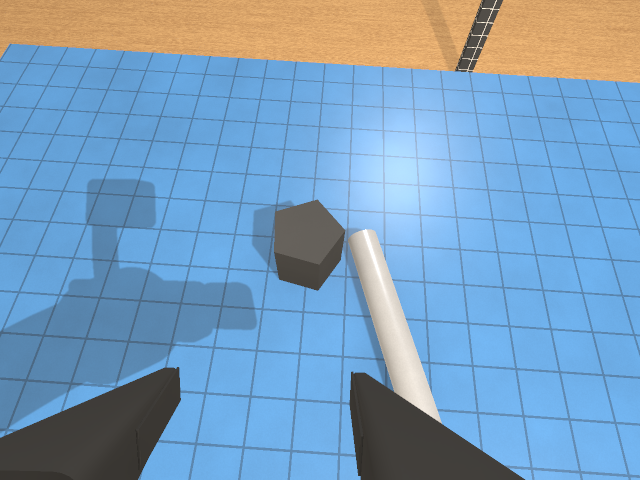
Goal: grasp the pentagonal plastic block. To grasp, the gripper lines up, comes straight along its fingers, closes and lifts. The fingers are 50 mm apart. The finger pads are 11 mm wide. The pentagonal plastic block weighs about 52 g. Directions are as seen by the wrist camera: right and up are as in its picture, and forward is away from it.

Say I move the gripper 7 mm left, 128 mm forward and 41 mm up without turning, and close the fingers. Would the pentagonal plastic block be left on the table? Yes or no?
Yes

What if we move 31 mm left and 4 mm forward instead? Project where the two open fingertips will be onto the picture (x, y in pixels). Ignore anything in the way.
(82, 378) and (246, 382)

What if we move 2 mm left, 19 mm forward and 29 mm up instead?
(193, 277) and (339, 281)
